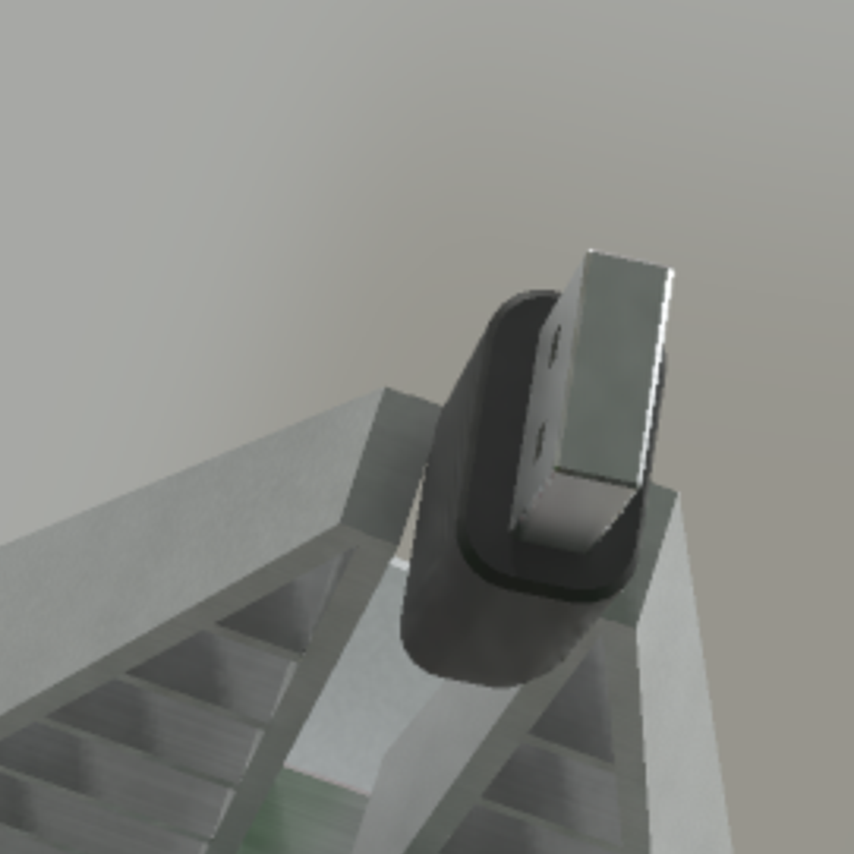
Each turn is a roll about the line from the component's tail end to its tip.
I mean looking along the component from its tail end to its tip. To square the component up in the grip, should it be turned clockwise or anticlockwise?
anticlockwise
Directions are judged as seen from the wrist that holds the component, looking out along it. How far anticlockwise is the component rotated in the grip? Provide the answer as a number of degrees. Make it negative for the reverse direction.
-8
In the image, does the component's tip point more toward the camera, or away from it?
toward
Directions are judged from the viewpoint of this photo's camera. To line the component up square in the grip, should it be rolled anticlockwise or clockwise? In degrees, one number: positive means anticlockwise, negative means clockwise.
-8
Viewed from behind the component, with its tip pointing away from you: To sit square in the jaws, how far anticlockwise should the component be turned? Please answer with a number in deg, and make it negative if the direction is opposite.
8
